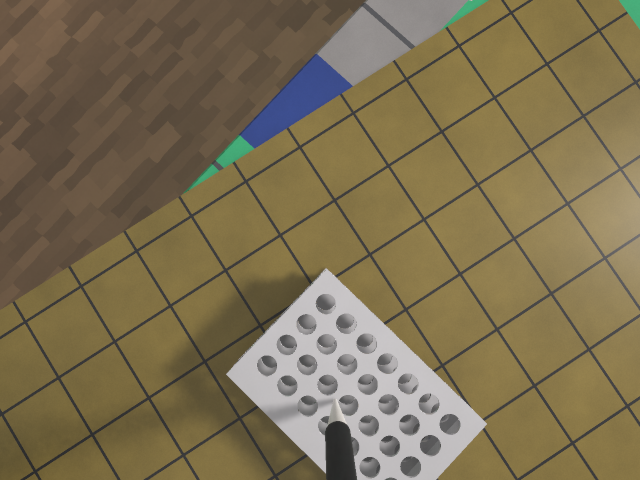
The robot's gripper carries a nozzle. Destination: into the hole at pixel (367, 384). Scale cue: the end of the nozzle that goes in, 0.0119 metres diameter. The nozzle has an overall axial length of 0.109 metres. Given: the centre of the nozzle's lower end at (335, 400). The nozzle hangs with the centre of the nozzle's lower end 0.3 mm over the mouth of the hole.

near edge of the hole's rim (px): (365, 374)
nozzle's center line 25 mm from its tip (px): (337, 425)
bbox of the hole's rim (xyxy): [357, 374, 378, 395]
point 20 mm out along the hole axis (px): (372, 397)
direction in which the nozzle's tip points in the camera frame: [0.00, -0.09, 1.00]
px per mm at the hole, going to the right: 1.7
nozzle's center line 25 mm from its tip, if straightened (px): (336, 418)
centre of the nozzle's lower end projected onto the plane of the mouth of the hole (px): (335, 400)
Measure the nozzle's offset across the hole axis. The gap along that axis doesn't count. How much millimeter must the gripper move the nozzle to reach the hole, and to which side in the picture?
21.3 mm to the right
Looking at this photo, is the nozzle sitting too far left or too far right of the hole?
It's sitting too far left.
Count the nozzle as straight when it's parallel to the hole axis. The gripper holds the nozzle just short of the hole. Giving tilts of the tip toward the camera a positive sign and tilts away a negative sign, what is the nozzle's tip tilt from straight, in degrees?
+8°
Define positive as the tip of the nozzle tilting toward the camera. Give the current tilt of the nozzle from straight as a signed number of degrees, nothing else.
8
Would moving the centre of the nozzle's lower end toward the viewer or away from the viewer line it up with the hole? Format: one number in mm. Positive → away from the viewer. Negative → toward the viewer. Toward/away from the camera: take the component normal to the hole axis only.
-4.9
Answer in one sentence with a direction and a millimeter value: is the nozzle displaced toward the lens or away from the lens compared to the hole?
It is displaced 4.9 mm away from the lens.
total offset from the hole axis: 21.9 mm
